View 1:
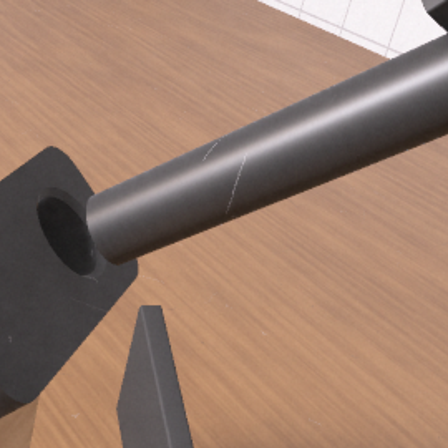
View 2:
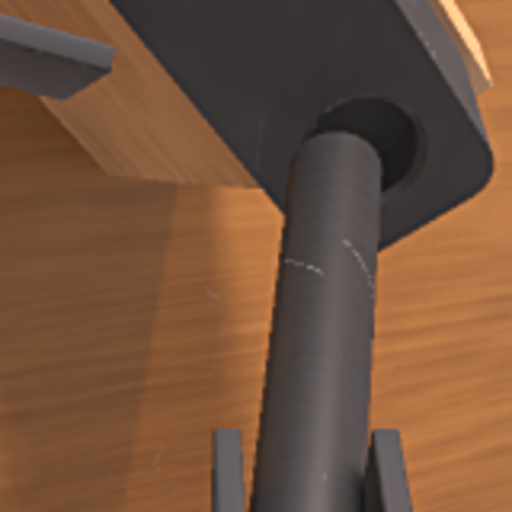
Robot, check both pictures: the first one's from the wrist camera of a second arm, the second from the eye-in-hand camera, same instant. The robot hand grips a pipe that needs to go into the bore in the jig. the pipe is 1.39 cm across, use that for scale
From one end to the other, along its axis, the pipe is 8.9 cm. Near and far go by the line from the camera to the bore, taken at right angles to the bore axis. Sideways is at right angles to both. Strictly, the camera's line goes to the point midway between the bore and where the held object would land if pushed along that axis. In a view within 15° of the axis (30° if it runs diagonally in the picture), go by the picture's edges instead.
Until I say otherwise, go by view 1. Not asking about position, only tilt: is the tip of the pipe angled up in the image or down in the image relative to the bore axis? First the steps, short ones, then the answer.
Tip at [107, 229]
50 mm back along its center line: [381, 112]
If it were straight, that would be at [360, 68]
The difference has a component of 48.6 px down in the image
At about 6.48 px/mm, that's 48.6 / 6.48 = 7.5 mm
Its rear end leans asin(7.5 / 50) = 9° that way, so its tip points up in the image
Answer: Up
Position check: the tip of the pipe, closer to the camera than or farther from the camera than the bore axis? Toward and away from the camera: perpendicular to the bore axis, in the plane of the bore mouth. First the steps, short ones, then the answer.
View 1: tip at [107, 229], bore at [72, 232]
View 2: tip at [335, 172], bore at [362, 154]
Let g be the gap along the axis, d the offset away from view 1's camera, and s the offset downward in view 1
s ≈ 3.2 mm
In view 1 it looks 5.6 mm out along the axis: 0.88 g + 0.47 d = 5.6
In view 2 it looks 1.6 mm out along the axis: 0.54 g + 0.81 d + 0.24 s = 1.6
Solving: g = 9.0 mm, d = -5.0 mm
Answer: Closer
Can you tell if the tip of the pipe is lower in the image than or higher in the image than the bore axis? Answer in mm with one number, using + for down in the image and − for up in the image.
3.2
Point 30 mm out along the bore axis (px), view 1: [201, 148]
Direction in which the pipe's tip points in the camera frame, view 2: [0.13, -0.80, 0.59]
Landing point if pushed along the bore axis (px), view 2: [330, 140]
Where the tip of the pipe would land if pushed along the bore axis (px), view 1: [70, 253]
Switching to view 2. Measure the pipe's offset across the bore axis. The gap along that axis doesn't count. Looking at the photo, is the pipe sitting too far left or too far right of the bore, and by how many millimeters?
Too far left, 4.5 mm
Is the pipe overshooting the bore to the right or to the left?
left
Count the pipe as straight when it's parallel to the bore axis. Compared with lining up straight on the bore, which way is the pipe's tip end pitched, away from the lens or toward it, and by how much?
Toward the lens, 2°
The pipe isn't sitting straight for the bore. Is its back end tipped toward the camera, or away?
Away
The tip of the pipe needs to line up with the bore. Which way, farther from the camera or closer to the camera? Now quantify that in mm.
3.7 mm farther
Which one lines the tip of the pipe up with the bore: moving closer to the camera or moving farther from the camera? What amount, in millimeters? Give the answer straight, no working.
3.7 mm farther
